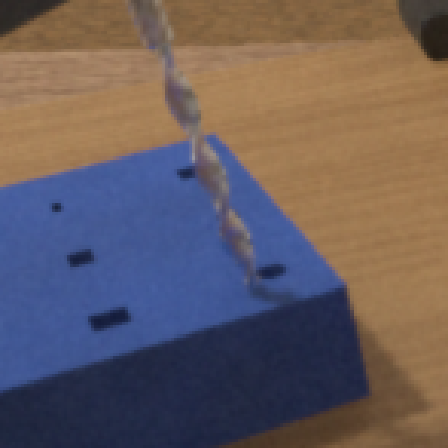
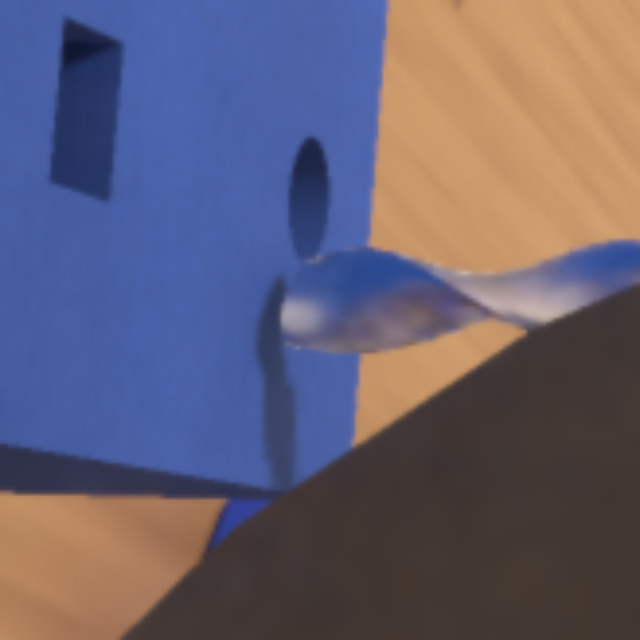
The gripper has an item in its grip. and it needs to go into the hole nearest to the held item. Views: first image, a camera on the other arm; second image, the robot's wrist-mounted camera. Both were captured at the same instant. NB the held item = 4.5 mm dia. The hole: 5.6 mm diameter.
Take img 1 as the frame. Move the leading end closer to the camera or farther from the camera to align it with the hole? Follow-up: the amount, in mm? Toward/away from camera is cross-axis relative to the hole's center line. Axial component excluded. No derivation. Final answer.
farther, 5.6 mm
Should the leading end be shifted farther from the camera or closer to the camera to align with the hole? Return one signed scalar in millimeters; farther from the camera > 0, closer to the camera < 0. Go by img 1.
5.6
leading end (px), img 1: (252, 283)
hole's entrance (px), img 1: (270, 271)
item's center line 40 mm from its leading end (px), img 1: (156, 36)
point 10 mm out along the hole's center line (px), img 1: (256, 215)
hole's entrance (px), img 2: (309, 199)
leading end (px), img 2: (296, 302)
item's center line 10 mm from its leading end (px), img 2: (522, 295)
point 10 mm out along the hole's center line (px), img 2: (535, 205)
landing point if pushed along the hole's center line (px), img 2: (269, 301)
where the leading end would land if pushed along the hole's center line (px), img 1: (254, 290)
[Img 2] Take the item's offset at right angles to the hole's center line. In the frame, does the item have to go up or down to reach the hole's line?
It has to go up in the frame.
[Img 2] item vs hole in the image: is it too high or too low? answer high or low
low
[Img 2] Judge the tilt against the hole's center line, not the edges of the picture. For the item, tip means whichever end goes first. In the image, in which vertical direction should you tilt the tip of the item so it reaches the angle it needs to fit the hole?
Up
